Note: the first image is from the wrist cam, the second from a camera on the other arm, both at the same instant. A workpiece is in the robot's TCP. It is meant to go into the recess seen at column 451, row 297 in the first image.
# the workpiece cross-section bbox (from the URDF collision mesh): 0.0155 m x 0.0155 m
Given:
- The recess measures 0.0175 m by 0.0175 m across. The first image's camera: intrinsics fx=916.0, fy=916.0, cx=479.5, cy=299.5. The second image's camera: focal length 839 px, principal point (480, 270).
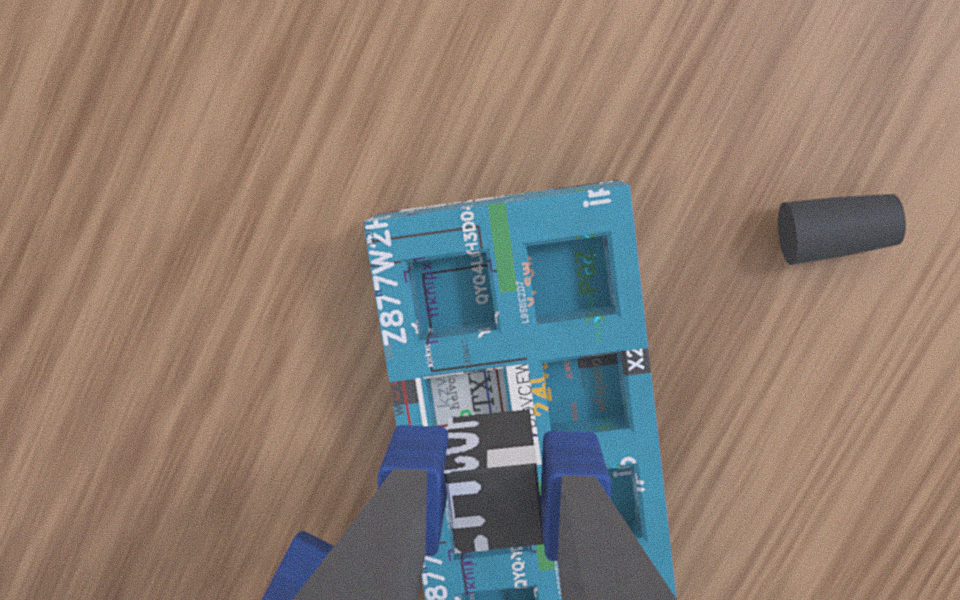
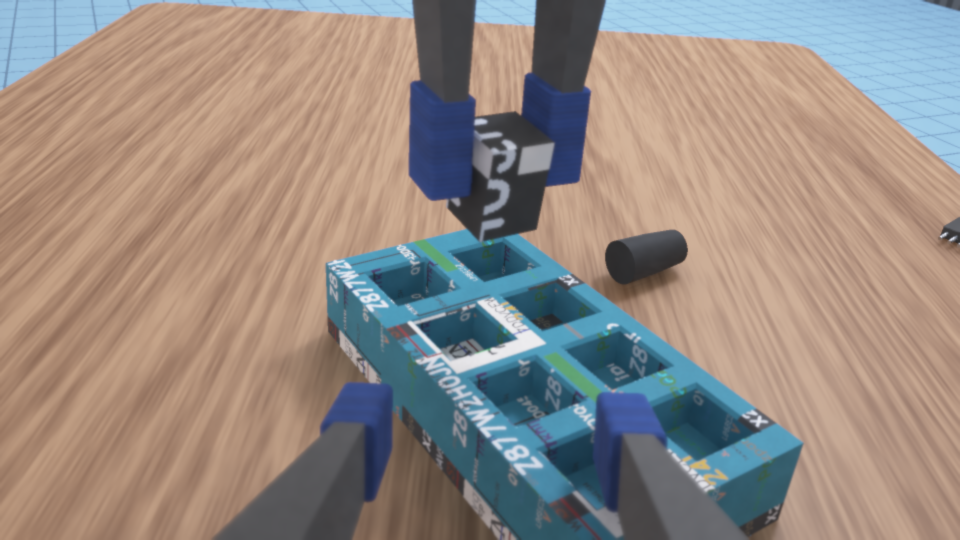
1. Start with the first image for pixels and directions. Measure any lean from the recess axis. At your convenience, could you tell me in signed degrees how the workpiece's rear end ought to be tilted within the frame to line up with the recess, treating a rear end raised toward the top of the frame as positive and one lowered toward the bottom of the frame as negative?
+6°

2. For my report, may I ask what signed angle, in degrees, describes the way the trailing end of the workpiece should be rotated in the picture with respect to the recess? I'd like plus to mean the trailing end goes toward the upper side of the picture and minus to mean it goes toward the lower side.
+6°

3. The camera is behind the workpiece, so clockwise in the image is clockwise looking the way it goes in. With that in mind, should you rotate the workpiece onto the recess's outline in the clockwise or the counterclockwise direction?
Rotate it in the counterclockwise direction.

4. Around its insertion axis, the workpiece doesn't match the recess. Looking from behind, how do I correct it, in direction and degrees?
Counter-clockwise by 2°

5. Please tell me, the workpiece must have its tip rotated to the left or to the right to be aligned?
To the right.

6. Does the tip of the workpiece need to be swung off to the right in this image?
Yes.

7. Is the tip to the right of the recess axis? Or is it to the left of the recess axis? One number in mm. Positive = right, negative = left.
9.6

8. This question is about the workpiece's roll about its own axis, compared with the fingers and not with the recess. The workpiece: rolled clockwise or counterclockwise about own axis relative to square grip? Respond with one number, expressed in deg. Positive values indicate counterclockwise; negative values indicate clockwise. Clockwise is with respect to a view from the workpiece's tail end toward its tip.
8

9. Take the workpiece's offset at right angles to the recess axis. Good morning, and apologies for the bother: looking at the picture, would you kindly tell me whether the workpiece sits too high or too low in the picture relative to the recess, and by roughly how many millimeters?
Too low, by 24.6 mm
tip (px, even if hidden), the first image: (493, 448)
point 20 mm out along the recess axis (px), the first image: (445, 315)
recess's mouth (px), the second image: (412, 280)
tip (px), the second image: (490, 220)
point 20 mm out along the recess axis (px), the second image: (413, 213)
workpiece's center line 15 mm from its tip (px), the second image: (500, 162)
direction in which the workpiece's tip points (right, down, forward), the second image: [-0.13, 0.81, 0.57]
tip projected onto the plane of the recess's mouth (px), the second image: (483, 321)
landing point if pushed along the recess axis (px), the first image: (495, 405)
